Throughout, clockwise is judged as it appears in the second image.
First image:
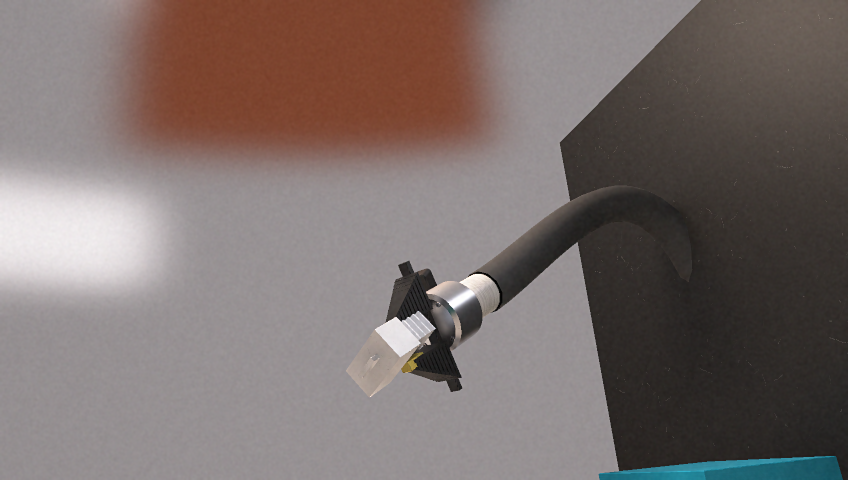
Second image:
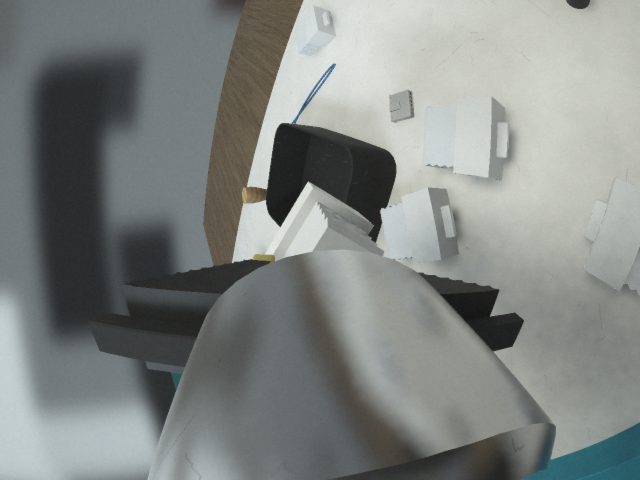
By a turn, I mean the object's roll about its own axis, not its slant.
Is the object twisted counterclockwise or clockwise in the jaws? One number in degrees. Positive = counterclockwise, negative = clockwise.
-28
